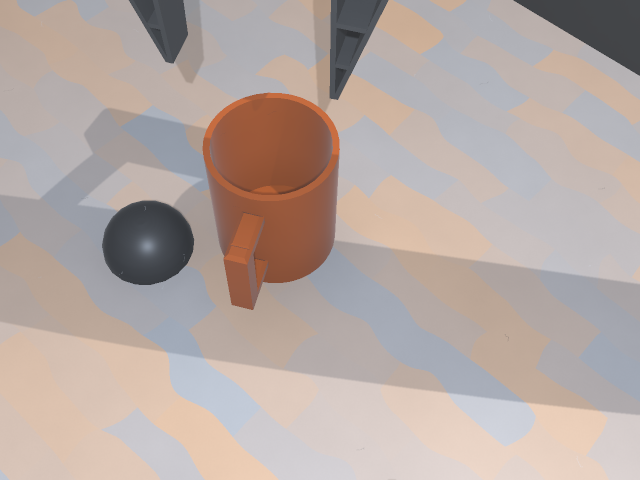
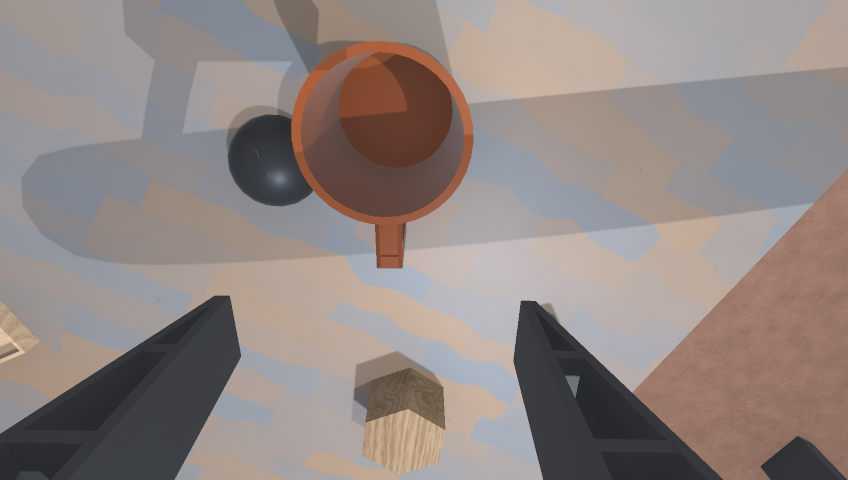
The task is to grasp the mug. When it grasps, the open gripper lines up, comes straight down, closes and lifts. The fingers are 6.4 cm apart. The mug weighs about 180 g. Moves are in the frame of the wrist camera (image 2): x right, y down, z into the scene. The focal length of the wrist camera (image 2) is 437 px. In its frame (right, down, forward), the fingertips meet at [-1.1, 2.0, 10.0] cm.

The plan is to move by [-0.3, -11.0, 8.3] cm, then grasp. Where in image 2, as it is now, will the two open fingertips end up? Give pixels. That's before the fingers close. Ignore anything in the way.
[314, 24] and [467, 27]

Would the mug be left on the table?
Yes

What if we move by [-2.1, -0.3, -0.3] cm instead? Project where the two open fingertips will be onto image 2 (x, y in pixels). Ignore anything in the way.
[132, 315] and [423, 320]

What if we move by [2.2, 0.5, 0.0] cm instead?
[331, 347] and [611, 352]
